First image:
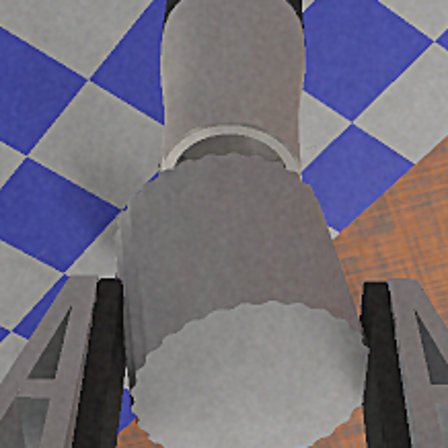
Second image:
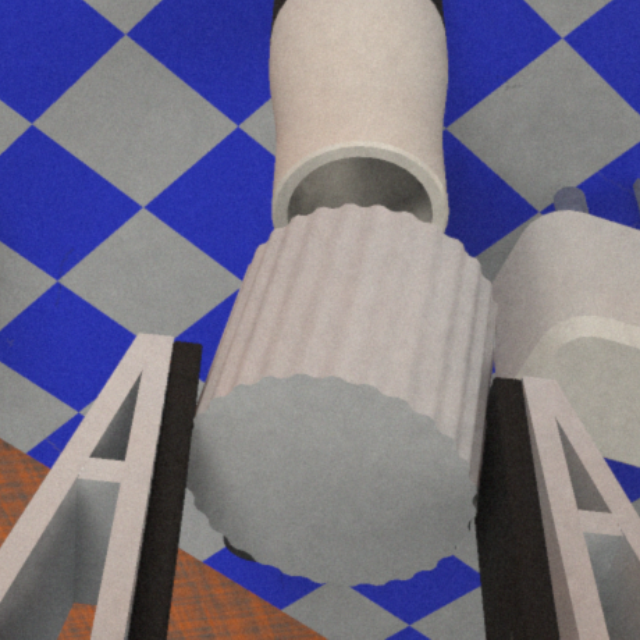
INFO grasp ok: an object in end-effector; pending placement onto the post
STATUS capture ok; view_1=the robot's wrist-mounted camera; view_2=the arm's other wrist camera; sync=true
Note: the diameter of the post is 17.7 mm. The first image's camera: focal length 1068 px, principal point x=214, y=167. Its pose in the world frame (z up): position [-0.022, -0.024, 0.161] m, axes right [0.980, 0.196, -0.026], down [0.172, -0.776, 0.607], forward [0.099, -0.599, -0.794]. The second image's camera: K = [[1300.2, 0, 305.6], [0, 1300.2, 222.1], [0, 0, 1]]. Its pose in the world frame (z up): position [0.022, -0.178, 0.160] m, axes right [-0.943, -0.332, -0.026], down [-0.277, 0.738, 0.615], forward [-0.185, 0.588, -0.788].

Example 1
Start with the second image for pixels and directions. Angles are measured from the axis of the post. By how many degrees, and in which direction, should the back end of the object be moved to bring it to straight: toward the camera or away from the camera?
2.5°, away from the camera
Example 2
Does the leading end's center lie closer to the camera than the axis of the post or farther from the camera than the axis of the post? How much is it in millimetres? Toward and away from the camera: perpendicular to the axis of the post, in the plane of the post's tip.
1.7 mm farther
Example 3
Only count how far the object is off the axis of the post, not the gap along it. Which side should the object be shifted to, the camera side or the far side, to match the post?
The camera side, 1.7 mm.
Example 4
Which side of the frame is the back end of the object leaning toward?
Left
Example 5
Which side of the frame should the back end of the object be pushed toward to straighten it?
Right
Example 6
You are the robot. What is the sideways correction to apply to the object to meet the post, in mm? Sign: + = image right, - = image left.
-0.8 mm
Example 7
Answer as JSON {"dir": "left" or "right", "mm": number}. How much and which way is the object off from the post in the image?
{"dir": "right", "mm": 0.8}
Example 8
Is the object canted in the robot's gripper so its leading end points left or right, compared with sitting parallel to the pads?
right
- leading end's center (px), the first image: x=219, y=236
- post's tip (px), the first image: x=230, y=181
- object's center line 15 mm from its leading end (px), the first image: x=240, y=332
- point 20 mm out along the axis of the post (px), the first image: x=227, y=294
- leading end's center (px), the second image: x=368, y=309
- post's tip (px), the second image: x=359, y=216
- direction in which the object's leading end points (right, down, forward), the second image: [0.19, -0.57, 0.80]
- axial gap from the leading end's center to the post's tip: 12.1 mm
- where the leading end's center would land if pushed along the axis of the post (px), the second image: x=367, y=229
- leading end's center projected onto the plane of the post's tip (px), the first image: x=221, y=171
